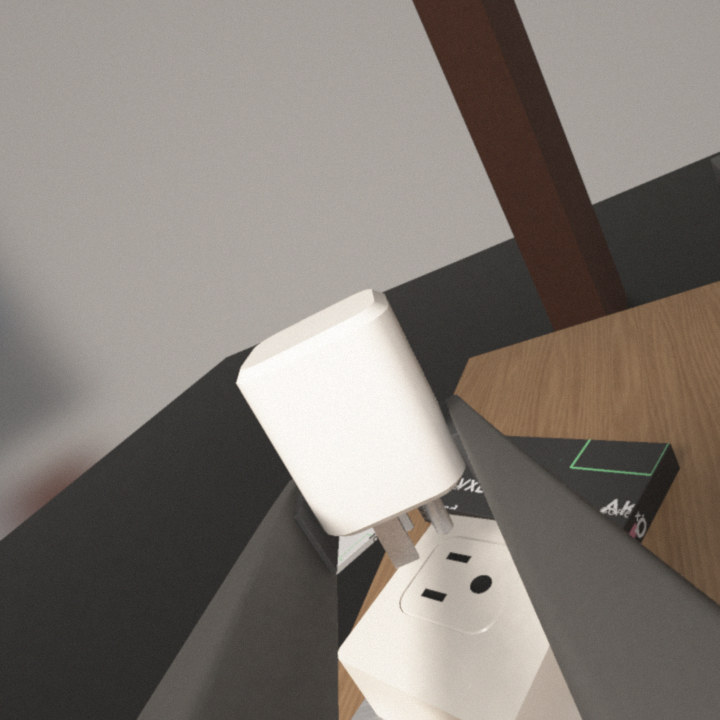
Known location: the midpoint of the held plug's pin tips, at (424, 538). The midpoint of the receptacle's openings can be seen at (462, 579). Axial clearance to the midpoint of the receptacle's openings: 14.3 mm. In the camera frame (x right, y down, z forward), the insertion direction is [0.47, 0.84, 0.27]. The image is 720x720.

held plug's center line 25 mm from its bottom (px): (380, 457)
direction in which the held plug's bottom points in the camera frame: [0.45, 0.86, 0.25]
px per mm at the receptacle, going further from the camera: 2.8
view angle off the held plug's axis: 56°
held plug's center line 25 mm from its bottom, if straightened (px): (378, 459)
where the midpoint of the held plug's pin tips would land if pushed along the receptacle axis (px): (448, 580)

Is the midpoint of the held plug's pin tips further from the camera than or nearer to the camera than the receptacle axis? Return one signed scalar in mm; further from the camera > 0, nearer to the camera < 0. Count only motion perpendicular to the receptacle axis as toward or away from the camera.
2.2

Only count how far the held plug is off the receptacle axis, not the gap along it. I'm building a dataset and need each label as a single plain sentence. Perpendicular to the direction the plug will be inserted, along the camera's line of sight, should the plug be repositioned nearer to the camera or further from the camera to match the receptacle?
It should be repositioned nearer to the camera.

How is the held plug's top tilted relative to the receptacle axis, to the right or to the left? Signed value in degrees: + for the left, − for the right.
-1

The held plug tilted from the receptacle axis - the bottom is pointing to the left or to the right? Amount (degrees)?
1° left

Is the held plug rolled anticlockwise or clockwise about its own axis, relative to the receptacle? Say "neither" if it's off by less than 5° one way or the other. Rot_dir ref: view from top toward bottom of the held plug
anticlockwise

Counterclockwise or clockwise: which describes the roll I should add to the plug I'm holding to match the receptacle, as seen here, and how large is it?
Clockwise, 44°.
